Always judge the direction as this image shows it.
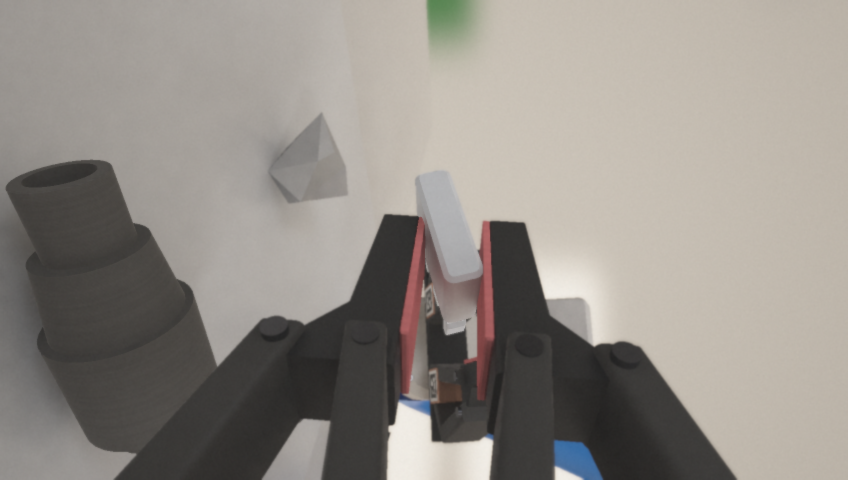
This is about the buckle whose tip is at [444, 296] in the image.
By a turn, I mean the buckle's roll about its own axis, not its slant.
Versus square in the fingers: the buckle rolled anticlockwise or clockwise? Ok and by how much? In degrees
Anticlockwise, 19°
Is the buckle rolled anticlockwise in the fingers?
Yes
